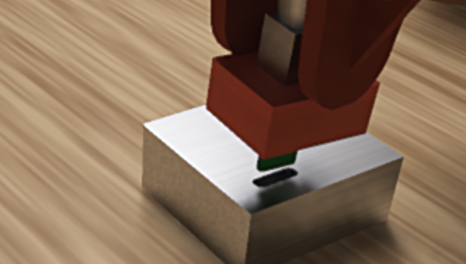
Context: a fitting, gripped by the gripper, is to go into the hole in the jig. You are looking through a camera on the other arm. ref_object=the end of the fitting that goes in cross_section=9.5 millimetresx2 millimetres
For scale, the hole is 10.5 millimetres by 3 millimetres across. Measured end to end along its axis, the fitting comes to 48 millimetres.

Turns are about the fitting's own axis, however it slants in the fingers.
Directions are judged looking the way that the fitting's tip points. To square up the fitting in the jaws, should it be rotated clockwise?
No
